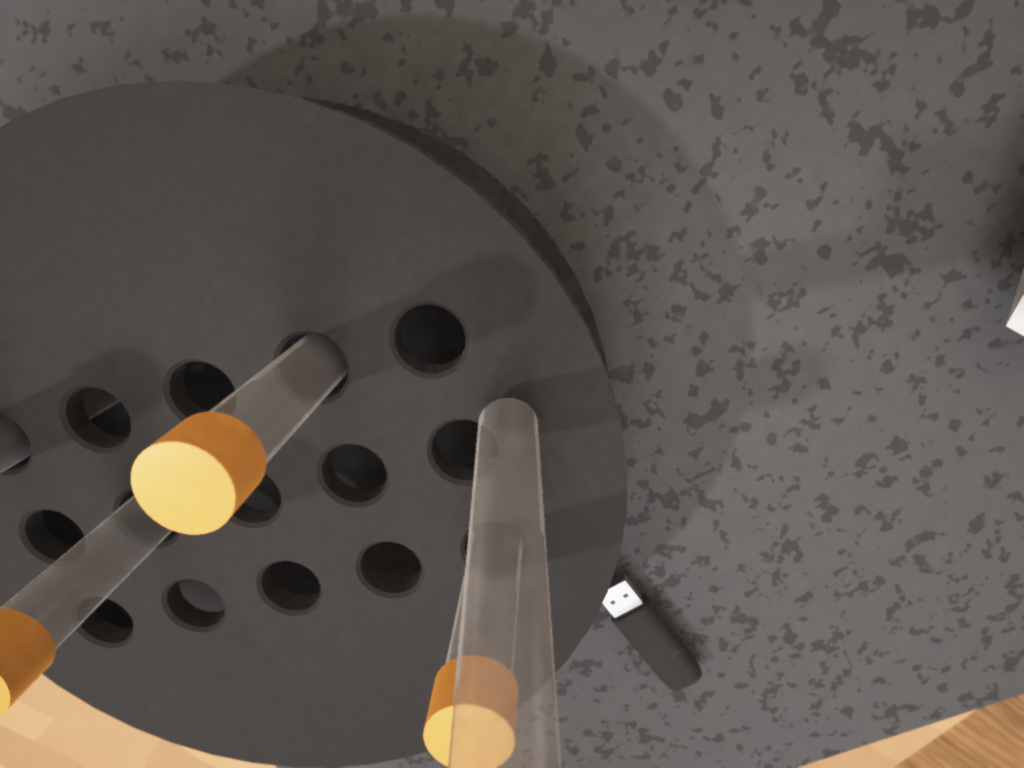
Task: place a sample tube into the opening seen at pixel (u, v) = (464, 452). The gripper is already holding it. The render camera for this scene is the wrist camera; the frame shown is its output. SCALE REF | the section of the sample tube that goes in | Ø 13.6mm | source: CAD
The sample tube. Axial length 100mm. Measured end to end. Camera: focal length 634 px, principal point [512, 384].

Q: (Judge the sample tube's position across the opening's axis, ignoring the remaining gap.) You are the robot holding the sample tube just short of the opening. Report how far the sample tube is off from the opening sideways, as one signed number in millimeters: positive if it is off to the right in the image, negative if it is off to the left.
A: +8.4 mm

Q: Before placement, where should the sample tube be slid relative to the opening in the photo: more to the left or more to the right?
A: It should be slid more to the left.

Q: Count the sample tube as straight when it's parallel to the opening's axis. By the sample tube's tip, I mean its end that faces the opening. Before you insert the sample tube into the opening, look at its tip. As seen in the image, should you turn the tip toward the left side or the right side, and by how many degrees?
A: The right side, 5 degrees

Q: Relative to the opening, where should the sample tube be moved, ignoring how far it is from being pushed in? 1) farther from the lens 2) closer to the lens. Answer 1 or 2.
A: 1

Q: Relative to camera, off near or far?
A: Near

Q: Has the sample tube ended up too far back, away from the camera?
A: No

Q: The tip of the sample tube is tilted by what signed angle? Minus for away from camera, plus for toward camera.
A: +6°

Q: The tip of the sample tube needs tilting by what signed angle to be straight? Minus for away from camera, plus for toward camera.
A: -6°
